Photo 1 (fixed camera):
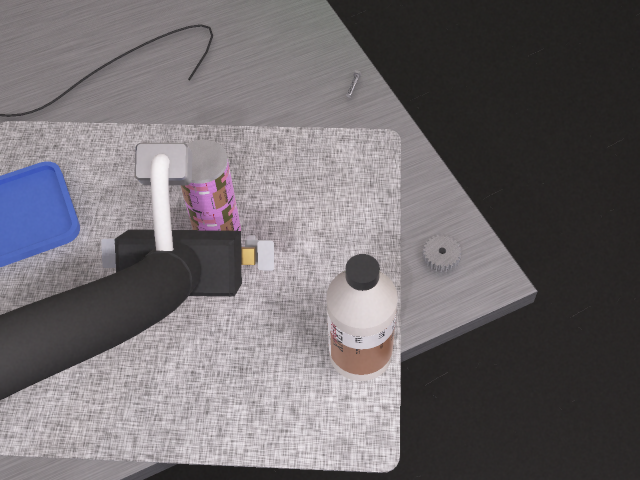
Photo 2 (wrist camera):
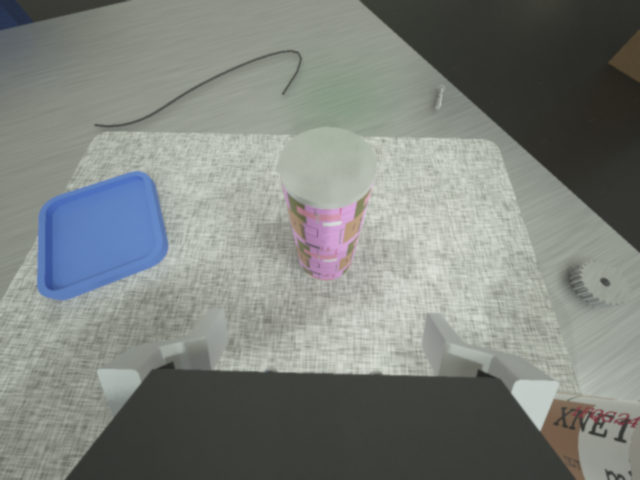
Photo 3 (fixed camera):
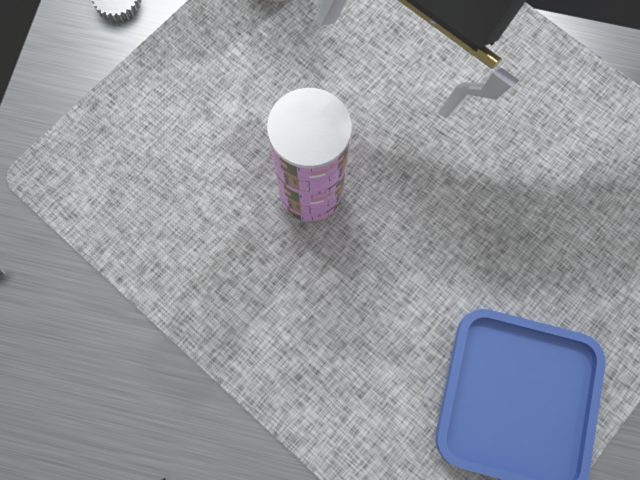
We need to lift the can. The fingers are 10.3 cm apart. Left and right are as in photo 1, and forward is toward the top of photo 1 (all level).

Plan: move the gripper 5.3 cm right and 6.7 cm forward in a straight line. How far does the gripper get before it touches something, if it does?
About 6.4 cm
